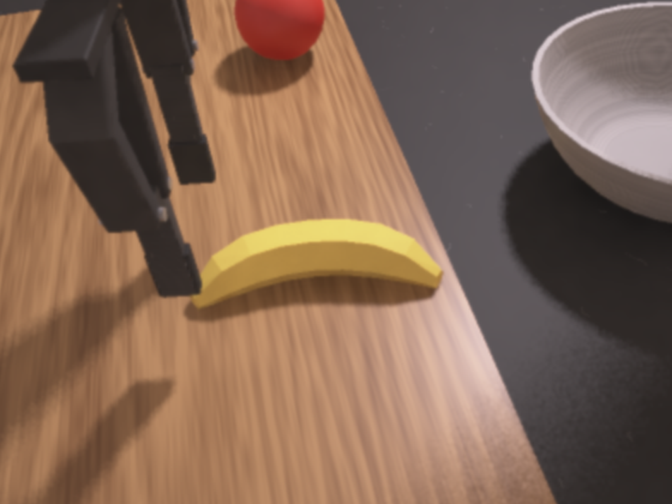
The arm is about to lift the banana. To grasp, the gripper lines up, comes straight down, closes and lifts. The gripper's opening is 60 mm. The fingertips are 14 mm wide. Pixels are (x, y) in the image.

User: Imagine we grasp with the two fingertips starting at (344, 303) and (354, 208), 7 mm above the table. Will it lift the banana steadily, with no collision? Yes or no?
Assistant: Yes
